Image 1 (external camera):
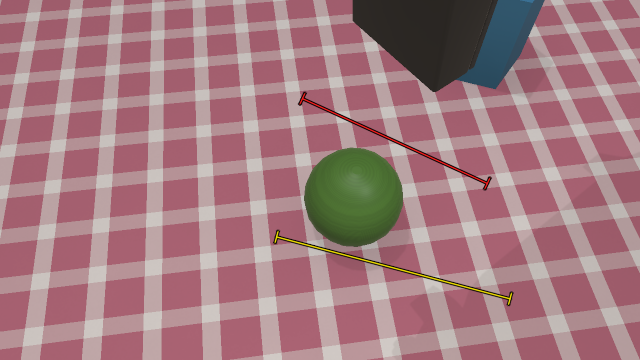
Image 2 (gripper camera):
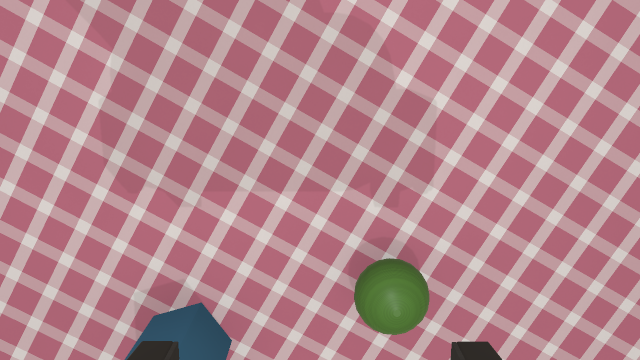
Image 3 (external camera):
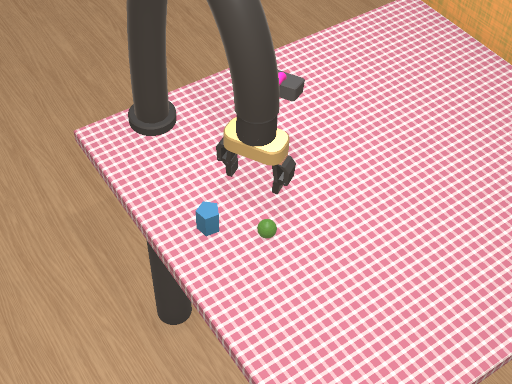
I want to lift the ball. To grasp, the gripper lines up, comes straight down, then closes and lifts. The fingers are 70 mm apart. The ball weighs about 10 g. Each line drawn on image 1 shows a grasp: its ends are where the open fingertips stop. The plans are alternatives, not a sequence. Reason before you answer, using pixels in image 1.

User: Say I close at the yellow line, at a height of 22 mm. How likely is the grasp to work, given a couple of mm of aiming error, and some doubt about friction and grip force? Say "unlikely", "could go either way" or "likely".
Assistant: Open fingertips: (276, 236) and (510, 298)
Way in: clear.
The fingers overlap it by 4 mm from their tips.
They only catch its edge, so the first finger pushes it aside.
Answer: unlikely

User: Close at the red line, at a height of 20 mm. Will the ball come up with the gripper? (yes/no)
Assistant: Open fingertips: (302, 98) and (487, 183)
Way in: clear.
The fingers overlap it by 5 mm from their tips.
They only catch its edge, so the first finger pushes it aside.
Answer: no
